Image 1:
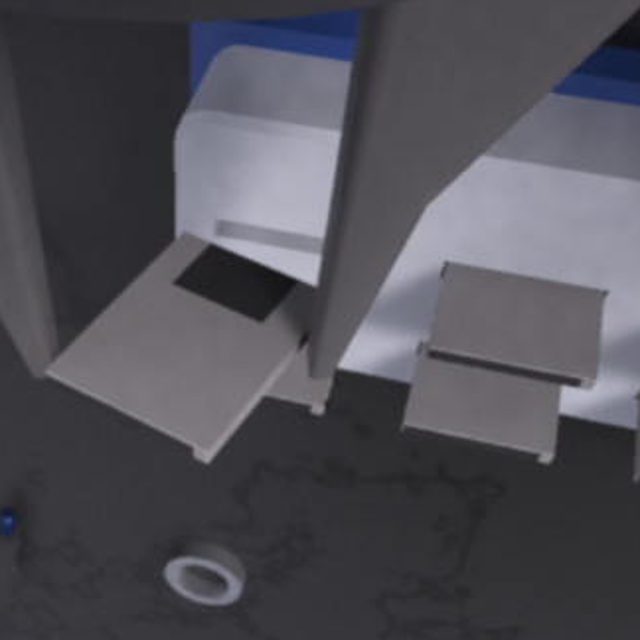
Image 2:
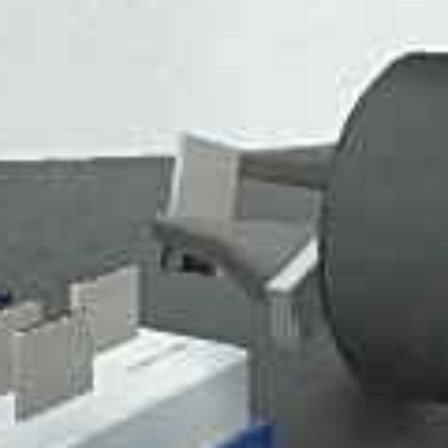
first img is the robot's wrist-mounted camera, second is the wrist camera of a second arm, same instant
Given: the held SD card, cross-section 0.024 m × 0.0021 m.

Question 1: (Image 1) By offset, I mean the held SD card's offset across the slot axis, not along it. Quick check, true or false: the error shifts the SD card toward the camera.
True
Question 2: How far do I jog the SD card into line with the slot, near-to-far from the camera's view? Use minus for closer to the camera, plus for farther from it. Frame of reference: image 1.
+11.1 mm
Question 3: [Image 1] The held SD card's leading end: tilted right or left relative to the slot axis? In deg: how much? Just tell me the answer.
right, 16.0°
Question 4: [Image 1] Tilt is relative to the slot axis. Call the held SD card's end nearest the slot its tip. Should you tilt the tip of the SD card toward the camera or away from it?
away
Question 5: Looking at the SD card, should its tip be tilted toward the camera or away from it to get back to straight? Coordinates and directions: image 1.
away
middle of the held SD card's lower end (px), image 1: (258, 268)
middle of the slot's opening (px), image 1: (288, 240)
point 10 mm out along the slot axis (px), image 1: (273, 280)
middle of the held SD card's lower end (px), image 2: (192, 273)
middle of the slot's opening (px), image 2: (155, 358)
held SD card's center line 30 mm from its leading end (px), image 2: (209, 149)
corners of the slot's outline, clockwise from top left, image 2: (119, 371), (180, 344), (190, 346), (129, 373)
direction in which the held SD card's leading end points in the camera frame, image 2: [-0.14, 0.99, -0.07]
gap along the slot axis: 23.2 mm
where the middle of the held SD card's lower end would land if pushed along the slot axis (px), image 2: (194, 365)
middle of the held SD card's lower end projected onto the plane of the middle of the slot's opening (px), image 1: (296, 169)
